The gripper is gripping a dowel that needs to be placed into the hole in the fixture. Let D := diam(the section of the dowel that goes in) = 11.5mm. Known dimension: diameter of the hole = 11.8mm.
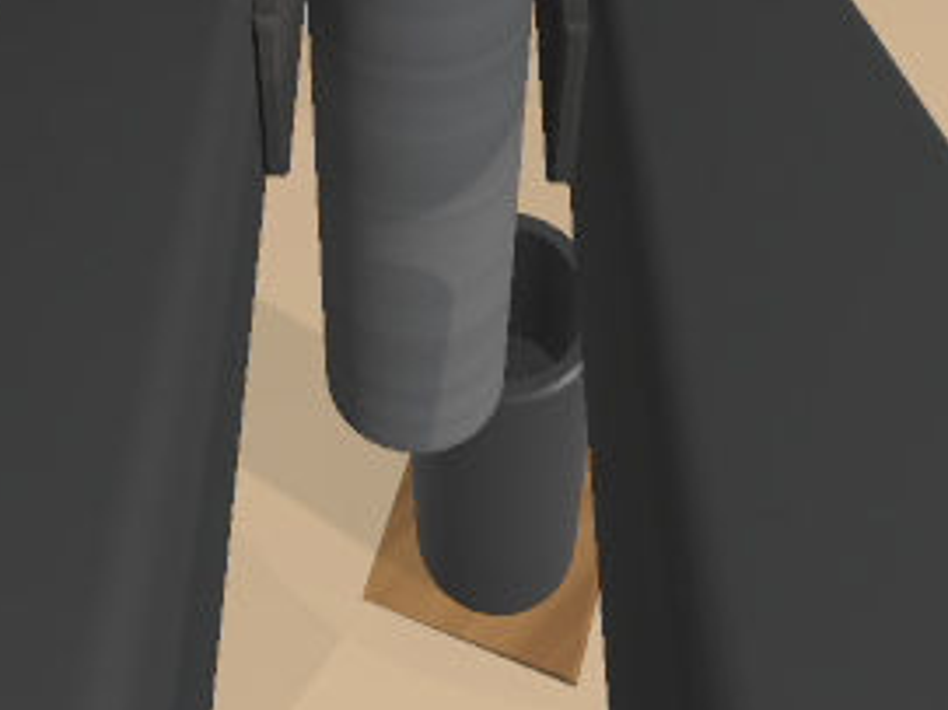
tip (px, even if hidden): x=414, y=379
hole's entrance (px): x=501, y=300
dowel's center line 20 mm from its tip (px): x=417, y=188
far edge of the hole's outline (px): x=498, y=225
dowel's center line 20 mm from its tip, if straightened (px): x=404, y=225
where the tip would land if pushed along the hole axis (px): x=416, y=416
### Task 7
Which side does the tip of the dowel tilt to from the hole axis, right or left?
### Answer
left
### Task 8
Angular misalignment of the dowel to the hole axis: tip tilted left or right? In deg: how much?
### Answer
left, 2.0°
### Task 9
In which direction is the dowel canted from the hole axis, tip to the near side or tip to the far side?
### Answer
near side
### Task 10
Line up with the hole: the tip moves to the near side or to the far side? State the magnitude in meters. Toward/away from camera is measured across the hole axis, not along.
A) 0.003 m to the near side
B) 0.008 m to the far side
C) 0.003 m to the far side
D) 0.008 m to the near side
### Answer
B
